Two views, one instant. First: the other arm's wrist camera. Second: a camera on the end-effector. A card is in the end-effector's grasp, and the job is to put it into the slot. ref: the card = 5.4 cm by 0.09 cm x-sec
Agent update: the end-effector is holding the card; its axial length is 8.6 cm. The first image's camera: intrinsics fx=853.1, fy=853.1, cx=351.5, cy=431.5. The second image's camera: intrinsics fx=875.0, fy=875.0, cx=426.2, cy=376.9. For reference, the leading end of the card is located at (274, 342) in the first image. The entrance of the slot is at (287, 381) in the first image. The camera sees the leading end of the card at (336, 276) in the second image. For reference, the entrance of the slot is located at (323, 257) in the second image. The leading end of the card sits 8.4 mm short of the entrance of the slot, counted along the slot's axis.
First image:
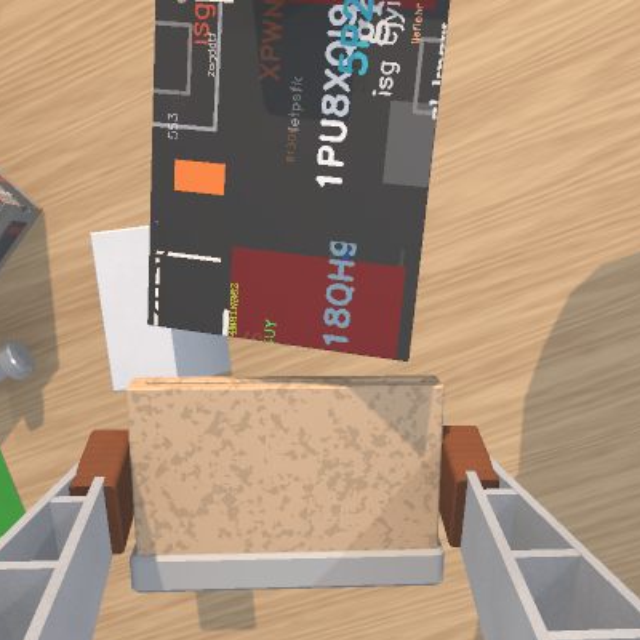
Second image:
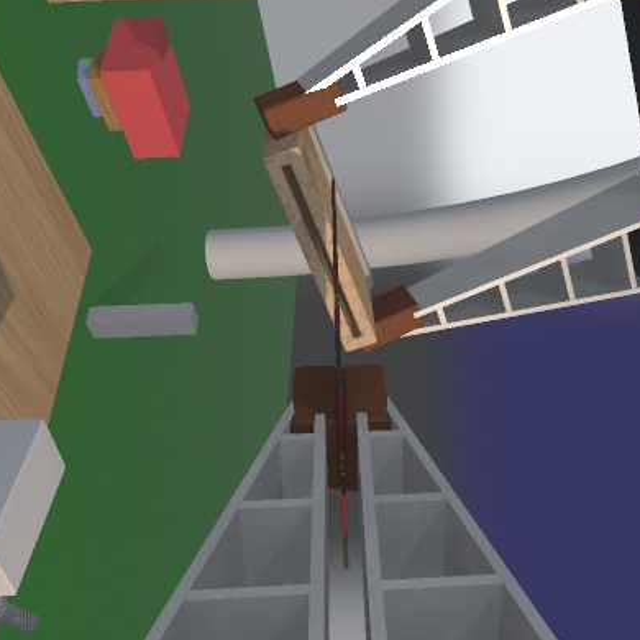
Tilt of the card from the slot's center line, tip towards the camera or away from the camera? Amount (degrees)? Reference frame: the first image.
0 degrees
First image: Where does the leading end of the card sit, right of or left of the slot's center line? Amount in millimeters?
left, 2 mm
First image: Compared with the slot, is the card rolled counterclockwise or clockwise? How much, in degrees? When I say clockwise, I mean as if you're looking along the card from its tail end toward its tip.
clockwise, 18 degrees
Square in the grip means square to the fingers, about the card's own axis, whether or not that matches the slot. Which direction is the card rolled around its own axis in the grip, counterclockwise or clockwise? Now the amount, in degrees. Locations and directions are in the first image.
0 degrees
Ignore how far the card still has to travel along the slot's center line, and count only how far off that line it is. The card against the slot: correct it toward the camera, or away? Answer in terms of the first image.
away
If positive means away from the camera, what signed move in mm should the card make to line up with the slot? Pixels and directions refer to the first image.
+3 mm
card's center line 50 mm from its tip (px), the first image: (292, 69)
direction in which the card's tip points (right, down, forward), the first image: [-0.09, 0.95, 0.29]
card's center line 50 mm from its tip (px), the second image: (339, 364)
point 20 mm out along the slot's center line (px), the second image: (325, 292)
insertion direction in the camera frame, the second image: [-0.12, -0.56, 0.82]
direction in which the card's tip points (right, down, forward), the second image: [-0.10, -0.49, 0.87]
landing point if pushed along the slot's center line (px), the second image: (335, 262)
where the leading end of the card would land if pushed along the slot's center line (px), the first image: (274, 384)
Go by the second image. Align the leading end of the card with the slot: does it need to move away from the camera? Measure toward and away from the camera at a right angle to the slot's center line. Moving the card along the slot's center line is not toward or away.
no
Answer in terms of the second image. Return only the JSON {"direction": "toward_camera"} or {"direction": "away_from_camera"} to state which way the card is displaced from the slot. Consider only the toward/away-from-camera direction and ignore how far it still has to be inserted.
{"direction": "away_from_camera"}
